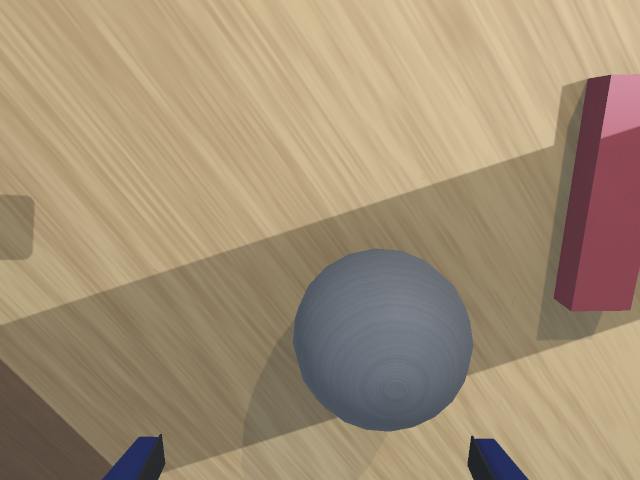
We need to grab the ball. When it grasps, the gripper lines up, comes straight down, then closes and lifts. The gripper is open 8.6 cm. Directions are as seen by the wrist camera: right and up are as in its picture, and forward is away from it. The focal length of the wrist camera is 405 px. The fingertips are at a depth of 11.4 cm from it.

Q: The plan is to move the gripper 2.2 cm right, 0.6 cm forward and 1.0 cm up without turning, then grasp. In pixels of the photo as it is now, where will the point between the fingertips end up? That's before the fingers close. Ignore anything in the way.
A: (391, 404)

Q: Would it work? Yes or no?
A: No

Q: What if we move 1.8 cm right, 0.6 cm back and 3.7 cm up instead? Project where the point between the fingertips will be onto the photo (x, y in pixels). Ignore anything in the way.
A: (383, 322)

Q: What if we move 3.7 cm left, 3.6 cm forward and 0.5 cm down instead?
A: (218, 413)

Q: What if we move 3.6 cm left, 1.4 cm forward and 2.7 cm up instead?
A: (201, 342)

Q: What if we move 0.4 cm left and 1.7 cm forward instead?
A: (306, 422)
